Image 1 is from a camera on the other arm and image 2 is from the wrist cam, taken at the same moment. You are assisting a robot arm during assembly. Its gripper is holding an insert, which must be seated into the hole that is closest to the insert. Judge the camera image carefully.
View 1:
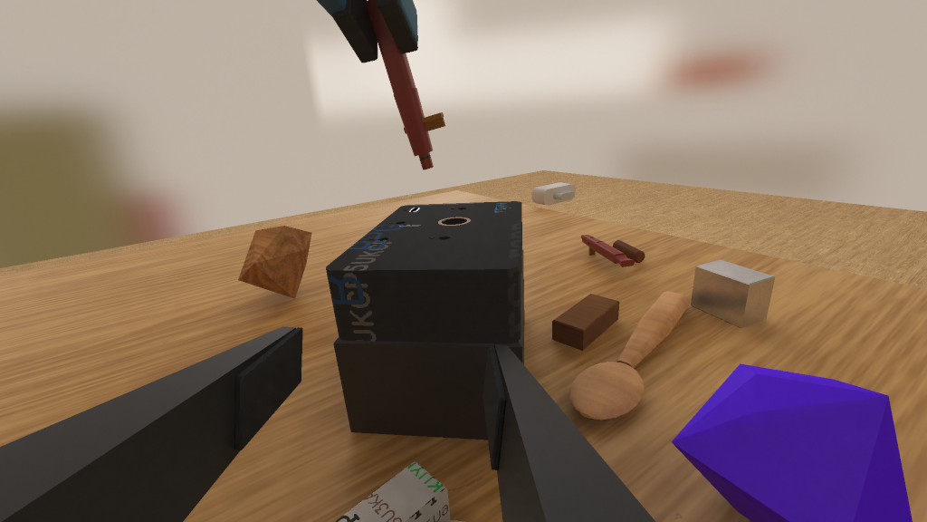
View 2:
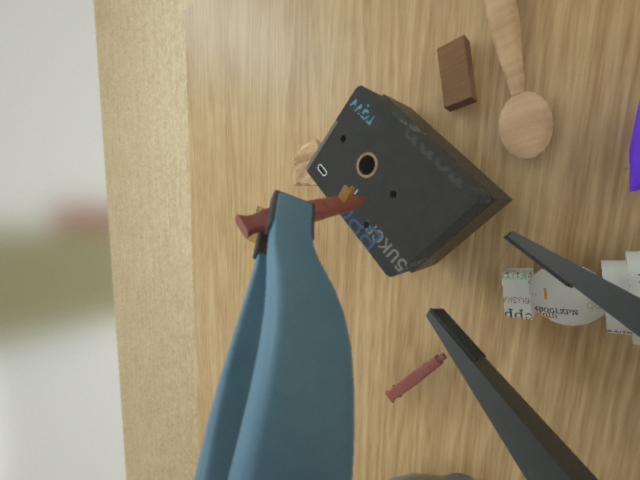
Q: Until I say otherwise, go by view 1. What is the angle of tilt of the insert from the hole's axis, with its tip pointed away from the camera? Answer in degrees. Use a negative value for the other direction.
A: -2
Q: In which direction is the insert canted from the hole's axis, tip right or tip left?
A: right
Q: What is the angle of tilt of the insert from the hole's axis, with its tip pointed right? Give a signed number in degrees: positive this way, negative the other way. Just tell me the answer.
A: 12
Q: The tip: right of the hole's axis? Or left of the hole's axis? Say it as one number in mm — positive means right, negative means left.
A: -3.9
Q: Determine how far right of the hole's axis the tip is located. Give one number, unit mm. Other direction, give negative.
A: -3.9
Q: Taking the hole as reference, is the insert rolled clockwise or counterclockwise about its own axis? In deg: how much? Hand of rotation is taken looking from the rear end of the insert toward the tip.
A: Can't tell exactly from this view: somewhere between 22° clockwise and 11° counterclockwise. I'd look again from closer, or from another side.
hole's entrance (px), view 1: [444, 237]
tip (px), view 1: [428, 168]
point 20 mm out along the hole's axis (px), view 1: [440, 190]
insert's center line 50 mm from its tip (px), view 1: [386, 29]
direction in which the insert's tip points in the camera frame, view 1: [0.27, 0.91, 0.32]
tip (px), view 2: [362, 200]
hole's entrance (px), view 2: [393, 194]
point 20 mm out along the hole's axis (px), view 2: [374, 193]
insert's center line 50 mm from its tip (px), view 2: [283, 217]
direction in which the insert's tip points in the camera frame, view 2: [0.76, -0.23, 0.61]
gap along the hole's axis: 28.9 mm
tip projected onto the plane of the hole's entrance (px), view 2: [390, 200]
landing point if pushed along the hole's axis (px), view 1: [434, 239]
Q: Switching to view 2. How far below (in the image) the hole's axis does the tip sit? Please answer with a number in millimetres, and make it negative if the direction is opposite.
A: 3.6
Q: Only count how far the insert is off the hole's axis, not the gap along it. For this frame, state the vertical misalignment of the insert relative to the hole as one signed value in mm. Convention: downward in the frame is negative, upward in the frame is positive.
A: -3.6 mm
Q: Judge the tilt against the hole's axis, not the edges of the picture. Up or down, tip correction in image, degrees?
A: Down 9°
